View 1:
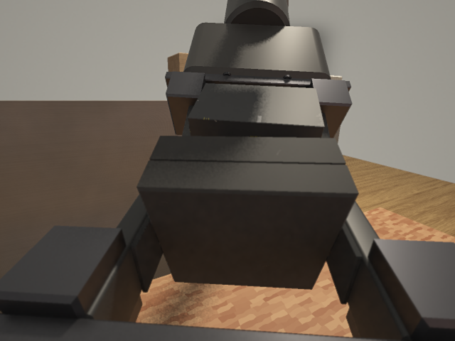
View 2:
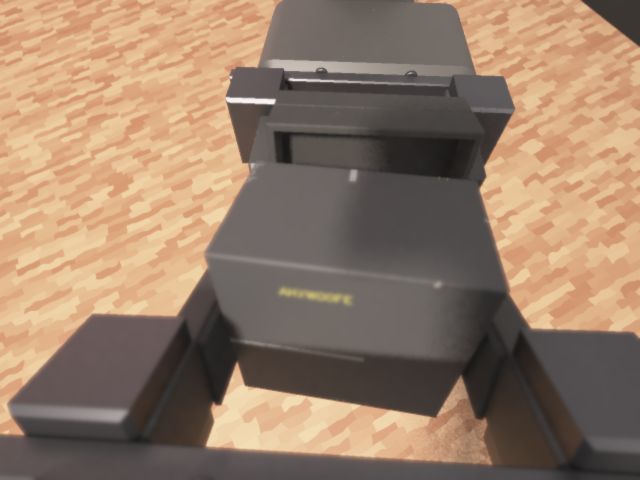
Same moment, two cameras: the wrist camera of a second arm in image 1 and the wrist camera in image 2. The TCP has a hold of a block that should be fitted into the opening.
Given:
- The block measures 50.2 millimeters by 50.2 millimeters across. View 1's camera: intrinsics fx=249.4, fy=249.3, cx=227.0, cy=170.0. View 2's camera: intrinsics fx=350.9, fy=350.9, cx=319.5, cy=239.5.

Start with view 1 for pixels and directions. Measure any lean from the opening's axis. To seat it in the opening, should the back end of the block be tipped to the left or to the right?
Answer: left
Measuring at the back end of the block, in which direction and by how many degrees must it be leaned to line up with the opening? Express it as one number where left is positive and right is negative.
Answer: +5°
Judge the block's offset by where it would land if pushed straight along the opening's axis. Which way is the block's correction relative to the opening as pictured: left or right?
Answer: Left
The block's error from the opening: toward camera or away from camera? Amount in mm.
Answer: Away from camera, 1.2 mm.
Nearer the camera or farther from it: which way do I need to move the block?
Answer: Nearer the camera.
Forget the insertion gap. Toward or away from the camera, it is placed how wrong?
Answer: Too far away from the camera
